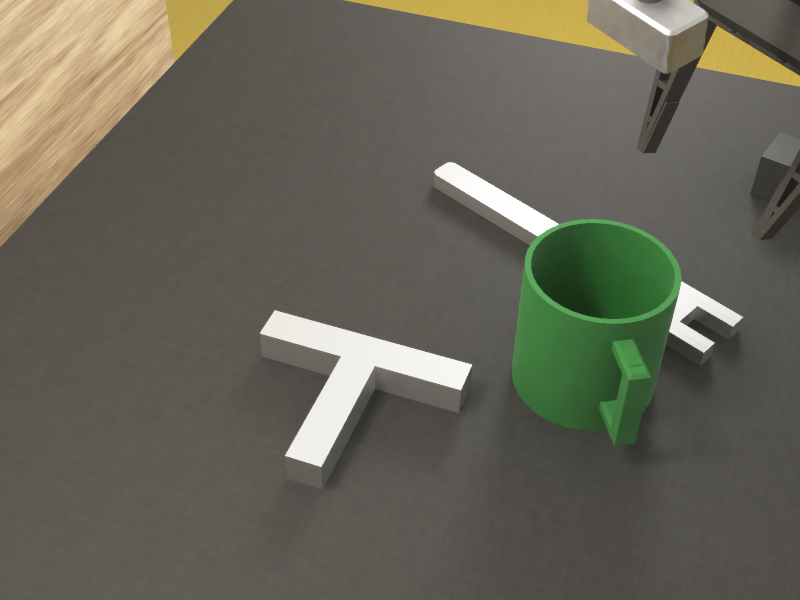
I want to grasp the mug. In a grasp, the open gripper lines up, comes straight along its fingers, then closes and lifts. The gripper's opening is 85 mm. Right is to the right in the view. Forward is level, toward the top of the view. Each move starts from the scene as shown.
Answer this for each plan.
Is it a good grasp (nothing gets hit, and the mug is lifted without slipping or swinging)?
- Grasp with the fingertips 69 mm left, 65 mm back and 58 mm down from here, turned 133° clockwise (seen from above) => Yes.
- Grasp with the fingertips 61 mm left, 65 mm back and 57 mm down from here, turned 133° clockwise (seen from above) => Yes.
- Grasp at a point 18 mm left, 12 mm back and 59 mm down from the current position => No.
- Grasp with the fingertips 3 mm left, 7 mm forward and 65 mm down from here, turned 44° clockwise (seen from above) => No.
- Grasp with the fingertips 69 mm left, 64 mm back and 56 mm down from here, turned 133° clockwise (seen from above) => Yes.
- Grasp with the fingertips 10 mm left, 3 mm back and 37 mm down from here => No.
